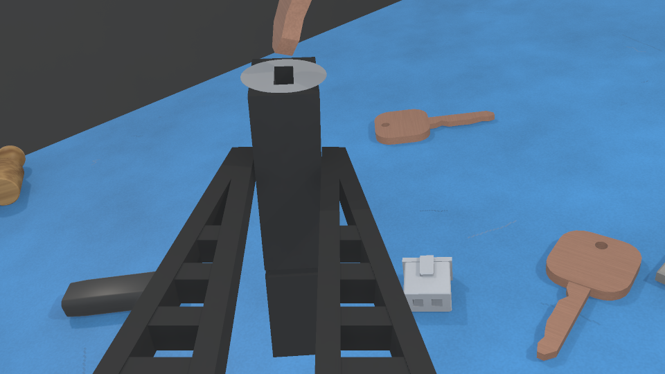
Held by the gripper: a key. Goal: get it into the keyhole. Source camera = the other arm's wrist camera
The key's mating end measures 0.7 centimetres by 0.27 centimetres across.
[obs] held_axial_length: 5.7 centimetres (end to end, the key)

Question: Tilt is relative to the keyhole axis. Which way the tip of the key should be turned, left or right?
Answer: It should be turned to the right.
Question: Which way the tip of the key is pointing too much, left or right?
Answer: It points too much to the left.
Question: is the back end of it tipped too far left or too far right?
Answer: right
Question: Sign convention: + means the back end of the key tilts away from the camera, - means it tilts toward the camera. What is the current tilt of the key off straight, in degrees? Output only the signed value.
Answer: -3
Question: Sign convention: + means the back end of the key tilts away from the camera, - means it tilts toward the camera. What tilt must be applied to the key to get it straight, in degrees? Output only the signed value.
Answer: +3
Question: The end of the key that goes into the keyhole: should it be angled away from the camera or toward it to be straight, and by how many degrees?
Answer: Toward the camera, 3°
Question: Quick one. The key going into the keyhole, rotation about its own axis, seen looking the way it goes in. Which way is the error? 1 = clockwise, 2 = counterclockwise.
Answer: 2
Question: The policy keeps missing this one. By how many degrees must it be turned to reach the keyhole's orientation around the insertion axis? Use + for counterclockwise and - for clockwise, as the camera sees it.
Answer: -13°
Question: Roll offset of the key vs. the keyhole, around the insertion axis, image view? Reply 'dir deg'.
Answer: ccw 13
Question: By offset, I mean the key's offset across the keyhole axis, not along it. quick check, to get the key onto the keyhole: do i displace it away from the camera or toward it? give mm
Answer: toward the camera, 2 mm
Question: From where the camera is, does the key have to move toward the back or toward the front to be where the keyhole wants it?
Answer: front
